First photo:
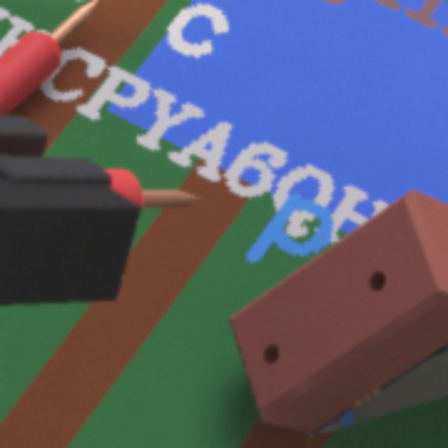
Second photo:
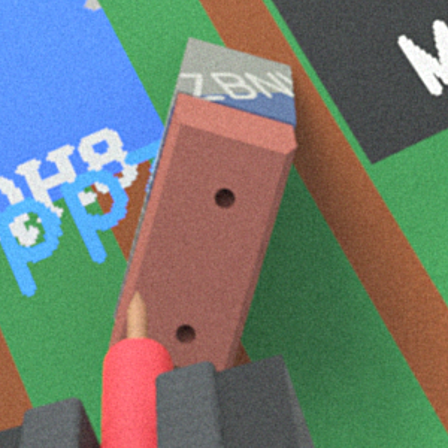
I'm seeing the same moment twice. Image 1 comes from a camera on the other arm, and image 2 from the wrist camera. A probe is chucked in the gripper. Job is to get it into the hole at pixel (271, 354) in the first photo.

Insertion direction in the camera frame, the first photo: [0.55, 0.19, 0.81]
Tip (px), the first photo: [200, 199]
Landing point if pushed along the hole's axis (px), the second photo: [153, 214]
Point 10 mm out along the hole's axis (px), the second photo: [183, 362]
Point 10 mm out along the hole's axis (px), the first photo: [231, 343]
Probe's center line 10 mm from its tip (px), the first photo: [148, 199]
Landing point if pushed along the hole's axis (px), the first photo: [331, 247]

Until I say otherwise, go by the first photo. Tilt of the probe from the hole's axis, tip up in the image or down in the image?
Up
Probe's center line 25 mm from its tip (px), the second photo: [138, 428]
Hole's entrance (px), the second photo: [185, 334]

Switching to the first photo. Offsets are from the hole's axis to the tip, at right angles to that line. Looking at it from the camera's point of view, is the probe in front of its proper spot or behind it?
front

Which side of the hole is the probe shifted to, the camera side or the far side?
The camera side, 5.4 mm.
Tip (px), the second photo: [137, 292]

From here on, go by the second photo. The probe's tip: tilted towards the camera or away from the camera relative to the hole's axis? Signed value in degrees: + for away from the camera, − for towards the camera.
-13

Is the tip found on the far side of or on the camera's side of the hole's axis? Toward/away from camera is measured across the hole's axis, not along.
Camera's side

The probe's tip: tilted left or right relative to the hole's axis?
Left

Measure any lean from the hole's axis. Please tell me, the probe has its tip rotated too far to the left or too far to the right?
Too far to the left.
